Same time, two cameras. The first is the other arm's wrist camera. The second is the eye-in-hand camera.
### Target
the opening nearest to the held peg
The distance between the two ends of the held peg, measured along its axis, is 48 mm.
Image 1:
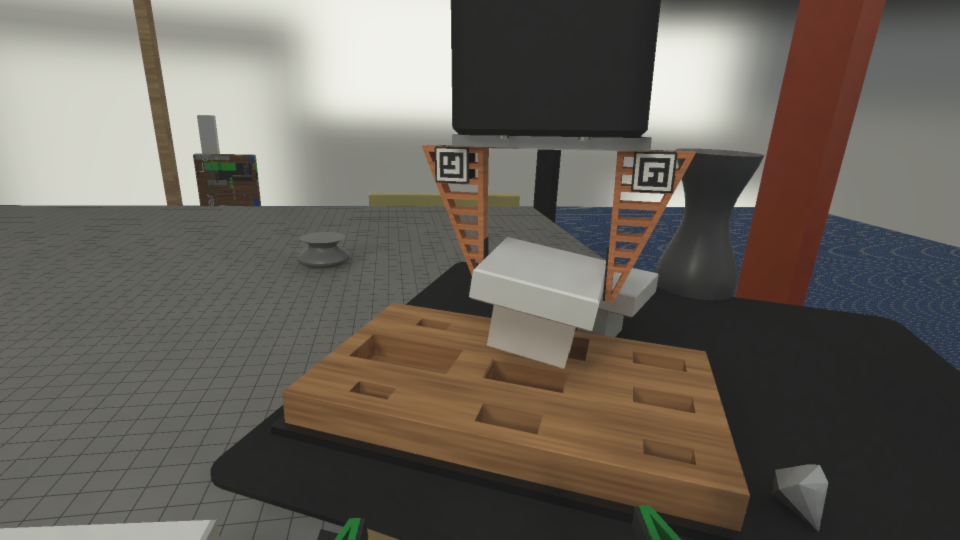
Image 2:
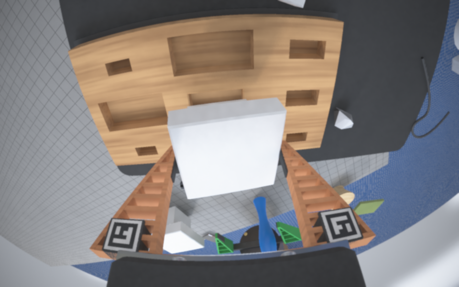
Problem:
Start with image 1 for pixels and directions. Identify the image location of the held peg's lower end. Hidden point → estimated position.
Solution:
x=528, y=349
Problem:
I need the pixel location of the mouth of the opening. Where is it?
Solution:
x=526, y=374
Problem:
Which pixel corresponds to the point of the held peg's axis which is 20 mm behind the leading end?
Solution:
x=536, y=315
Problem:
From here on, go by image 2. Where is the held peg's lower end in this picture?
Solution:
x=217, y=113
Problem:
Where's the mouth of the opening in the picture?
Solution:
x=216, y=103
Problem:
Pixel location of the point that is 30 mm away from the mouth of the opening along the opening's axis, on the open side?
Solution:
x=217, y=126
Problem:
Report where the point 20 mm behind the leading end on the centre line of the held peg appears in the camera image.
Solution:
x=222, y=130
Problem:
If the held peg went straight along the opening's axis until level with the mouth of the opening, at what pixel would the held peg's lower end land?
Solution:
x=217, y=103
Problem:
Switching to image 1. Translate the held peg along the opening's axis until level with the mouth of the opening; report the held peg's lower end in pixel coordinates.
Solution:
x=526, y=374
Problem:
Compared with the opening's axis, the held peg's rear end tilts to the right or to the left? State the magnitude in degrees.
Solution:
7° right
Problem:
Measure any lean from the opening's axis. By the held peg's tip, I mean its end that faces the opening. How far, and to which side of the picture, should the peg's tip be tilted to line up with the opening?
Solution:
7° to the right
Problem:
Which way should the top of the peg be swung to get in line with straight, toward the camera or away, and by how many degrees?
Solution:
Away from the camera, 3°
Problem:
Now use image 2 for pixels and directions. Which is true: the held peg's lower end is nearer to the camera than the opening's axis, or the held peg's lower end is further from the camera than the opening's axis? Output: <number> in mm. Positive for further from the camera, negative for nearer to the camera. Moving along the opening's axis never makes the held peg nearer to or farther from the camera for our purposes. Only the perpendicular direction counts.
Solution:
-0.1
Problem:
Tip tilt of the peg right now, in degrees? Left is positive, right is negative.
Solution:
+7°
